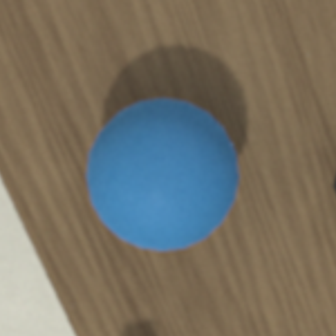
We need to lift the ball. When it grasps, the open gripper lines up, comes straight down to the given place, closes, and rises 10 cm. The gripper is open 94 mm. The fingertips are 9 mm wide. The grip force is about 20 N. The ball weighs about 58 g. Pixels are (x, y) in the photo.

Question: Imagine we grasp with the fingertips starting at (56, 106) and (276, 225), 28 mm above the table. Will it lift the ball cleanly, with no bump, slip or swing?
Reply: Yes.
